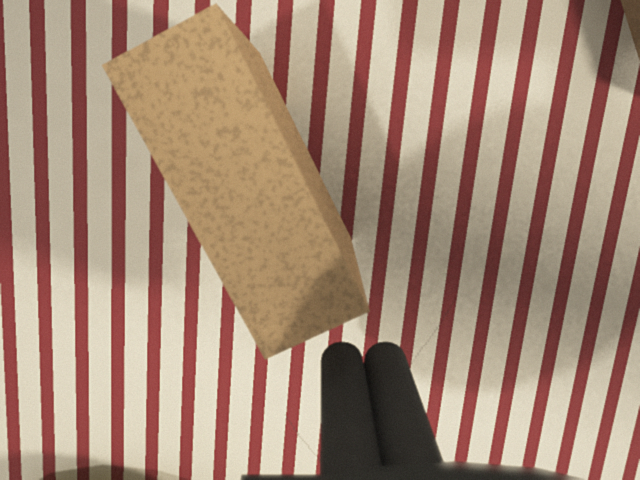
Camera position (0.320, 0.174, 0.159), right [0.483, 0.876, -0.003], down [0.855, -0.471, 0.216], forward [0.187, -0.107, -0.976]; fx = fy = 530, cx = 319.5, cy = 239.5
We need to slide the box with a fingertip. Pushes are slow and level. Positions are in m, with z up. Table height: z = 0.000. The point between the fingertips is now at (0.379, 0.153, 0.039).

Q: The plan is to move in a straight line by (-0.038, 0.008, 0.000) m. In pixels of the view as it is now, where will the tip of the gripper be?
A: (316, 232)

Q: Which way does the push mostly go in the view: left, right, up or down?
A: up

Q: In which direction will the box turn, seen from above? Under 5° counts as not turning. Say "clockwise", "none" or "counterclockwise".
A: counterclockwise

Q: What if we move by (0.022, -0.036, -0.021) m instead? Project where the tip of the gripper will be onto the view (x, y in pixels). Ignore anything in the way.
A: (283, 460)

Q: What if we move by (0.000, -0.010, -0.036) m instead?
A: (326, 339)

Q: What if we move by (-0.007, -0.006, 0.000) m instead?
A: (328, 368)

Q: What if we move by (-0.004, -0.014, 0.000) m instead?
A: (305, 391)

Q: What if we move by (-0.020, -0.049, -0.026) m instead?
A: (177, 356)

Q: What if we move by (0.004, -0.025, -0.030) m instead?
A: (289, 379)
